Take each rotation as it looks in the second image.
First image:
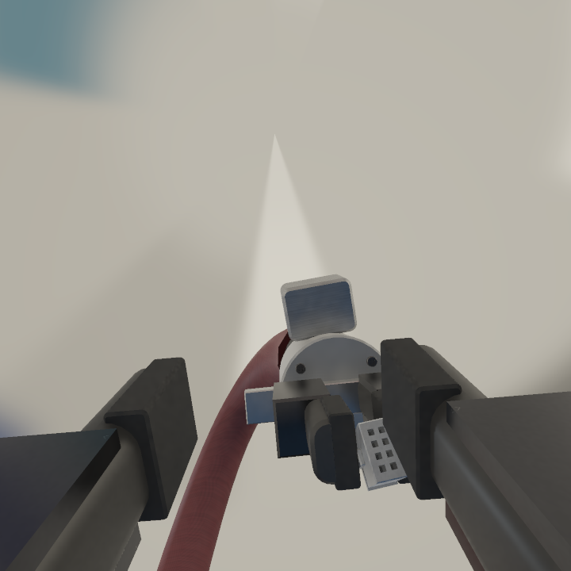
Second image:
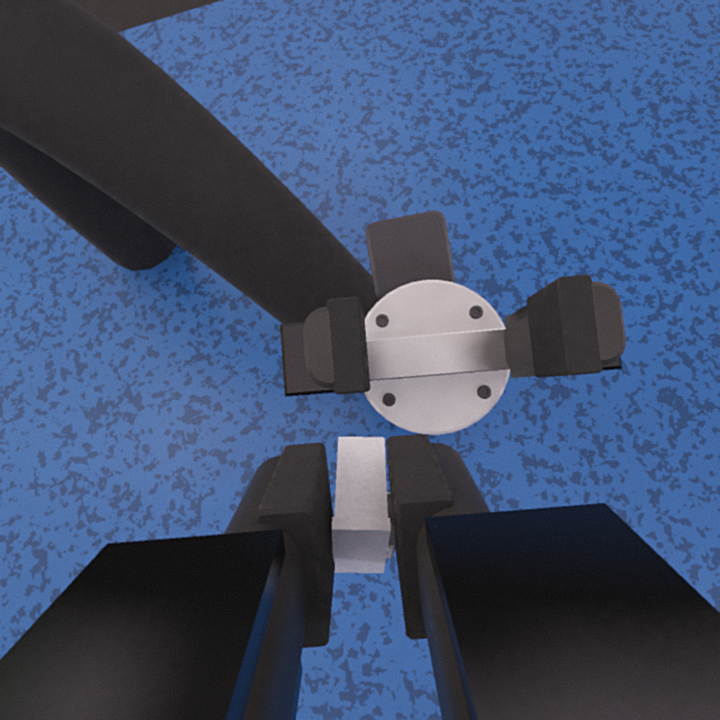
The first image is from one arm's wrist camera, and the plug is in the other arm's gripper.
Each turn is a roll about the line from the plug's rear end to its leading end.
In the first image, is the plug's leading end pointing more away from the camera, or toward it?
toward

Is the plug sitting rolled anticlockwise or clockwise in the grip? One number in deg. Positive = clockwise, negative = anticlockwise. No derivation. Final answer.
6

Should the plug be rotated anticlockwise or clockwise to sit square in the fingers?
anticlockwise
